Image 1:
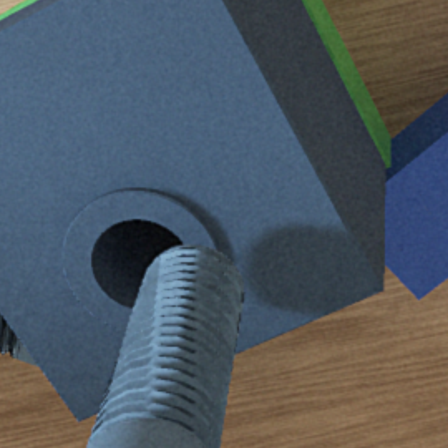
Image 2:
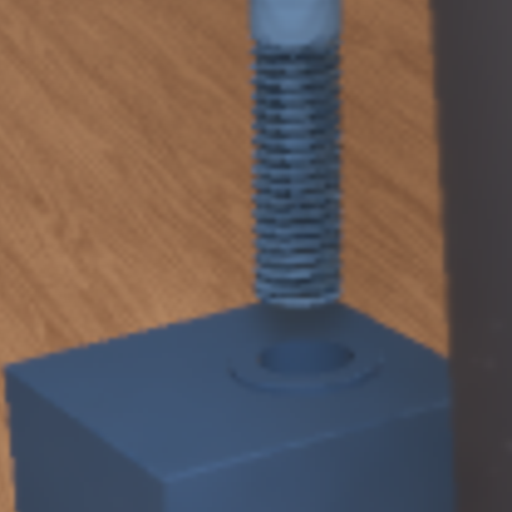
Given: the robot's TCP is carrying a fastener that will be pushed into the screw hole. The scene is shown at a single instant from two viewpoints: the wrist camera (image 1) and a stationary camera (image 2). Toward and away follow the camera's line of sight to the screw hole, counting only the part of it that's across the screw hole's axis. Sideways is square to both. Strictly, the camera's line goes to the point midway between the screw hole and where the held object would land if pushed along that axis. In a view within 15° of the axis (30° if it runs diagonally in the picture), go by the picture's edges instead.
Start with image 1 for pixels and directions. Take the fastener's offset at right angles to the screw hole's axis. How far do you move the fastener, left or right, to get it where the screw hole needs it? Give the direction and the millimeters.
11.3 mm left
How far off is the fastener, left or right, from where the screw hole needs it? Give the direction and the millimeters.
11.3 mm right
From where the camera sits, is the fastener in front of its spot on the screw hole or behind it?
in front
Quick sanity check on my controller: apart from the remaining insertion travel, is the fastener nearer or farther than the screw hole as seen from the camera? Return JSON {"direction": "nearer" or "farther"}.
{"direction": "nearer"}
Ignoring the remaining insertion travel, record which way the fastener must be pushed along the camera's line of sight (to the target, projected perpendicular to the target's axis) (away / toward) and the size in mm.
Away, 5.6 mm
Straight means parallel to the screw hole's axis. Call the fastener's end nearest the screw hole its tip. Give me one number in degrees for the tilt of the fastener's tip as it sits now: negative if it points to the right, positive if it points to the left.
+3.5°
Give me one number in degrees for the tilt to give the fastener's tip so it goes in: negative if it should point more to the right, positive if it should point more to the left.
-3.5°
